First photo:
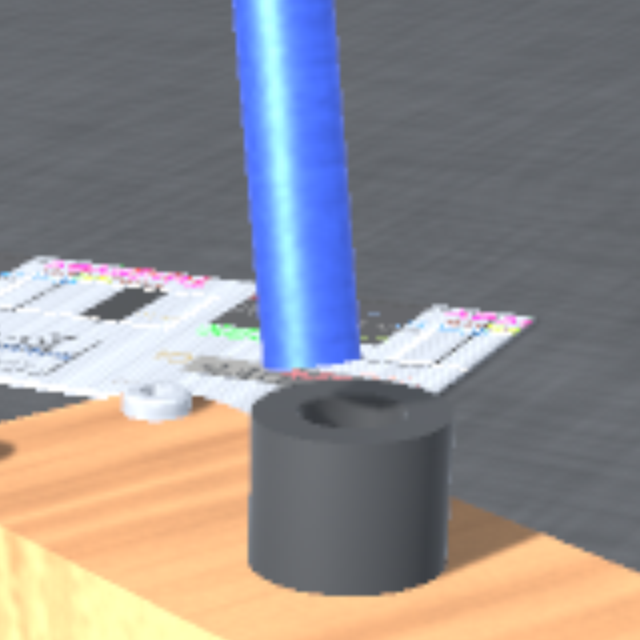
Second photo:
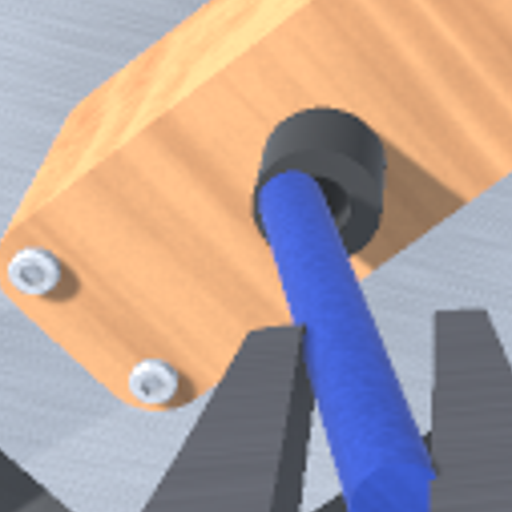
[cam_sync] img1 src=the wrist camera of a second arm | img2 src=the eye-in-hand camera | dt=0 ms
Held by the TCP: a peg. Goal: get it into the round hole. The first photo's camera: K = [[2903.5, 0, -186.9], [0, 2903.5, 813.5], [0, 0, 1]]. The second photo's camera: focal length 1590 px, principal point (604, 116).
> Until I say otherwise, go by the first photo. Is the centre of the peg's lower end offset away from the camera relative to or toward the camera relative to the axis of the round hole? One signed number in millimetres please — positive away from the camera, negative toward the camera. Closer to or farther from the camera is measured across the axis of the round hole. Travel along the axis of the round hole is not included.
-2.4

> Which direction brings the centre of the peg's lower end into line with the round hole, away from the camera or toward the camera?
away

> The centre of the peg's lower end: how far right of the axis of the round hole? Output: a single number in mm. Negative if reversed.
-3.0

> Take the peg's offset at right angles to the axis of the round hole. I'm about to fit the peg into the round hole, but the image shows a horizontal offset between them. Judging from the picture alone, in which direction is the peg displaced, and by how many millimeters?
Left, 3.0 mm.

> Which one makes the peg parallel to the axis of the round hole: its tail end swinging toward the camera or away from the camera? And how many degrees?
12° toward

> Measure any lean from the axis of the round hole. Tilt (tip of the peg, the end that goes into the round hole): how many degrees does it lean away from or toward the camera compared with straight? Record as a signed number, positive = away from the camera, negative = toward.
-12°

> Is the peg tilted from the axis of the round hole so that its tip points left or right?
right

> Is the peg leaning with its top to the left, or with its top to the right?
Top to the left

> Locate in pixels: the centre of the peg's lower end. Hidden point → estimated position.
(312, 362)

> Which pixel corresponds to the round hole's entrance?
(352, 410)

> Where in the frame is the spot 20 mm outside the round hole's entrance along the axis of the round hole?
(362, 134)

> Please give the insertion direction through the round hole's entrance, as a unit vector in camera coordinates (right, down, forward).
[0.05, 0.89, 0.44]

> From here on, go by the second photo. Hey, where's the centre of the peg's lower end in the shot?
(291, 201)

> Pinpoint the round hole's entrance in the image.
(317, 207)

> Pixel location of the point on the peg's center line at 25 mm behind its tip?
(322, 292)

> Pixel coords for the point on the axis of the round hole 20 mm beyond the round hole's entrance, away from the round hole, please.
(302, 298)

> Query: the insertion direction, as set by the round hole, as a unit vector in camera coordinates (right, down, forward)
[-0.09, -0.40, 0.91]

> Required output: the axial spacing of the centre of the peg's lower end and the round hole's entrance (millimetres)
4.4

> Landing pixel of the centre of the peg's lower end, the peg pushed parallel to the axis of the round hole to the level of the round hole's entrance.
(294, 183)

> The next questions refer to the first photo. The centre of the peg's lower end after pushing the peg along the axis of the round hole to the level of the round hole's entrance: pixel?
(310, 421)

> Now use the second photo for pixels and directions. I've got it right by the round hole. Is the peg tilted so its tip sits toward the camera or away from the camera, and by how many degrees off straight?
Tip away from the camera, 9°

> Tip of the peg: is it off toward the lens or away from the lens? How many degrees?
Away from the lens, 9°
